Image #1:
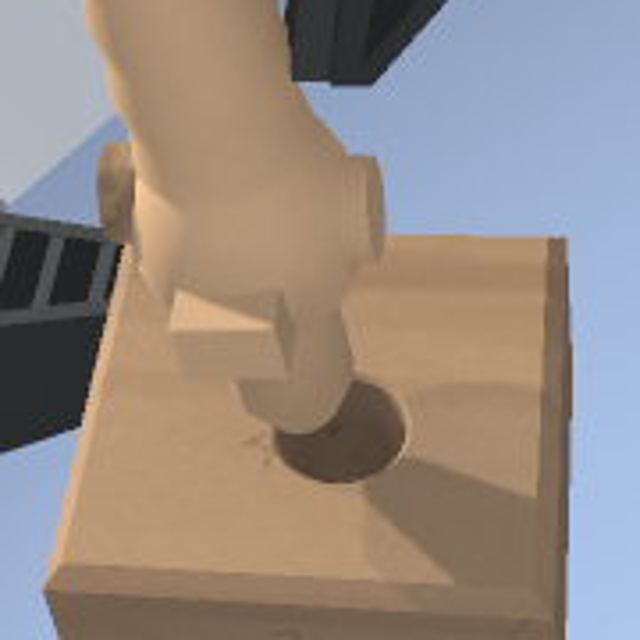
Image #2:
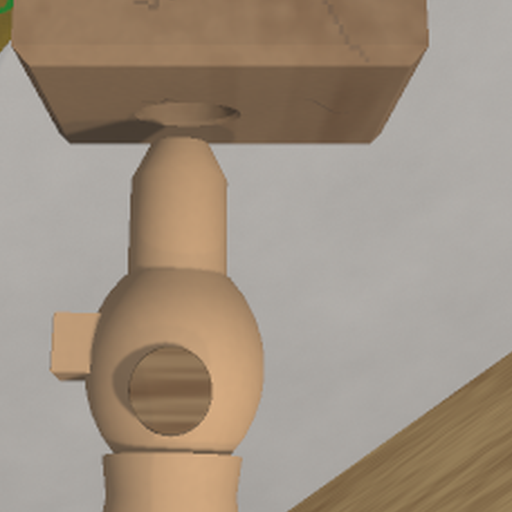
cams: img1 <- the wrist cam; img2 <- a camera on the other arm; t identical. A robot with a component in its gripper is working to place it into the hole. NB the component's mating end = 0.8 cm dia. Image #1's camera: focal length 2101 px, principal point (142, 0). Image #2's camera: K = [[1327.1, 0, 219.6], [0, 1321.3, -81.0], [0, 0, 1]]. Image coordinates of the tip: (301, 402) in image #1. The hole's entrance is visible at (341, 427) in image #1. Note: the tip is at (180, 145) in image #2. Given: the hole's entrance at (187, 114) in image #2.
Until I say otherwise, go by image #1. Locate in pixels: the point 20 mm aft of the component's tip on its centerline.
(238, 190)

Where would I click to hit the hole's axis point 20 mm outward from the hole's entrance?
(307, 217)

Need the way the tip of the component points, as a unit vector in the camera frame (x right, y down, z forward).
[0.23, 0.74, 0.63]

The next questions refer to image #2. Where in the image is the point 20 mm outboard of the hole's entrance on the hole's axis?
(185, 357)

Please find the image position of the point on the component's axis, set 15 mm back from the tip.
(175, 330)

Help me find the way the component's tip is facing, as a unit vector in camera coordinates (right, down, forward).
[0.01, -0.90, 0.43]

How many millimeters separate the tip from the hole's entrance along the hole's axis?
3 mm

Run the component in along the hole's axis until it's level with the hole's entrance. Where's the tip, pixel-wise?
(180, 109)

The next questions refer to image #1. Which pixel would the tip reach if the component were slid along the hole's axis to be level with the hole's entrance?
(306, 432)

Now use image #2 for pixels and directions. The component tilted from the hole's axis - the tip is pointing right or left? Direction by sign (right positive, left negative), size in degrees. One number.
0.8

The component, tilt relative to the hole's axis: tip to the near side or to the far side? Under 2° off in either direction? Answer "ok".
far side

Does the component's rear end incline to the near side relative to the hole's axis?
yes

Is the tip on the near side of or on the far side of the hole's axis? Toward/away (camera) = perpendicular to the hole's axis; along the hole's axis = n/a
near side
